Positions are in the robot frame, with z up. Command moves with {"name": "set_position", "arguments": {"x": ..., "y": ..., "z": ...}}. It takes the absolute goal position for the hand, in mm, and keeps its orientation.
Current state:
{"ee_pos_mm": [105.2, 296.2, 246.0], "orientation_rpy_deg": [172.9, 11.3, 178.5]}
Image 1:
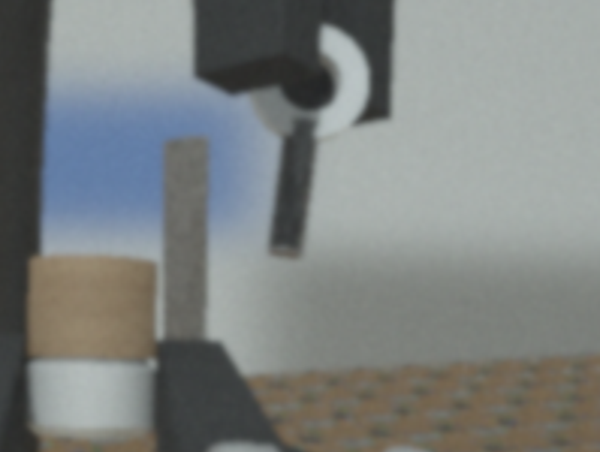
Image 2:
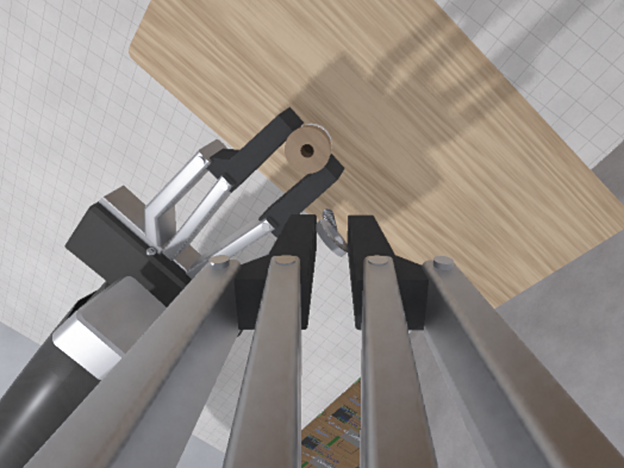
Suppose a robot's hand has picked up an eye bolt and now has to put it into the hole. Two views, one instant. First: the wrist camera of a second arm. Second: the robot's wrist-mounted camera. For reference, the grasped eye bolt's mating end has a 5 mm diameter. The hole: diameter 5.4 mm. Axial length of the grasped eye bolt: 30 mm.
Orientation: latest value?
[172.9, 11.3, 178.5]
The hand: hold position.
{"name": "set_position", "arguments": {"x": 105.2, "y": 296.2, "z": 246.0}}
